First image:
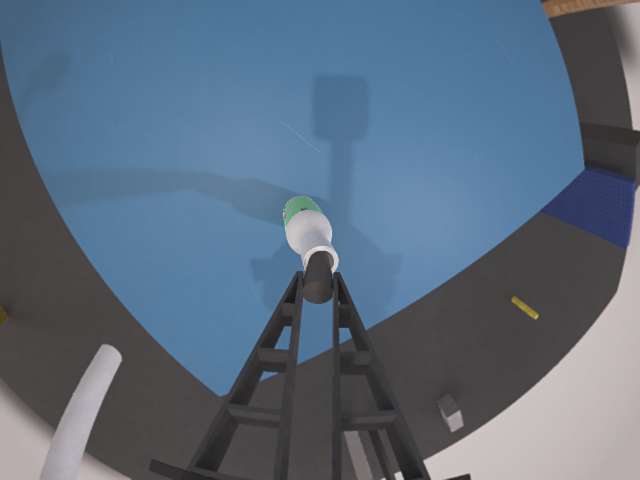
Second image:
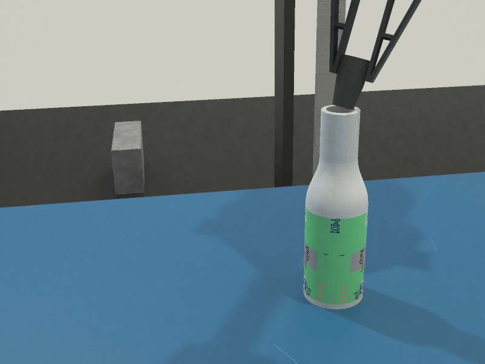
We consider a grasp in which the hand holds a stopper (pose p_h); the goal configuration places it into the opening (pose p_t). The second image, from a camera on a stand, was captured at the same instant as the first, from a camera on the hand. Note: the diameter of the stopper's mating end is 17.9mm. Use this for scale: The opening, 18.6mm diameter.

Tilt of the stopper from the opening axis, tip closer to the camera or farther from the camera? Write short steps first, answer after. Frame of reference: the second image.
If it were straight, the stopper would be seen about 76° from end-on
It's seen about 88° from end-on
Its back end leans 88 - 76 = 12° farther from the camera, so its tip points closer to the camera
So: closer
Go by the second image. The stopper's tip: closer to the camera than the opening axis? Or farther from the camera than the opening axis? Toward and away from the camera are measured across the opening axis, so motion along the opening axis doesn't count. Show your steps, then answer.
The second image: tip at [342, 107], opening at [340, 109]
The first image: tip at [319, 260], opening at [321, 262]
Let g be the gap along the axis, d the offset away from the second image's camera, and s the offset to the right in the second image
s ≈ 1.2 mm
In the second image it looks 1.4 mm out along the axis: 0.97 g + 0.25 d = 1.4
In the first image it looks -2.0 mm out along the axis: 0.46 g + 0.88 d - 0.16 s = -2.0
Solving: g = 2.3 mm, d = -3.2 mm
So: closer
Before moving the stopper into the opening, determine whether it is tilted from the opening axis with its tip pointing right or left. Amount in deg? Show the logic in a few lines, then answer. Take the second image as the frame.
Tip at [342, 107]
30 mm back along its center line: [356, 60]
If it were straight, that would be at [344, 59]
The difference has a component of 11.4 px right
At about 1.64 px/mm, that's 11.4 / 1.64 = 7.0 mm
Its back end leans asin(7.0 / 30) = 13° that way, so its tip points left
So: left, 13°
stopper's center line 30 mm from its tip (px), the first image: [317, 291]
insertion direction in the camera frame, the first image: [-0.17, -0.35, 0.92]
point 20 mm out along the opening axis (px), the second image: [342, 78]
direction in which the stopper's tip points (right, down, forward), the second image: [-0.24, 0.95, 0.19]
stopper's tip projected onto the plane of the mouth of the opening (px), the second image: [342, 110]
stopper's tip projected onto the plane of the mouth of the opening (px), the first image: [318, 258]
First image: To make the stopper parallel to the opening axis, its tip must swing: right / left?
left
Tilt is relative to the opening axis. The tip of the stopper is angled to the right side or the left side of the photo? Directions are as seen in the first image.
It is angled to the right side.
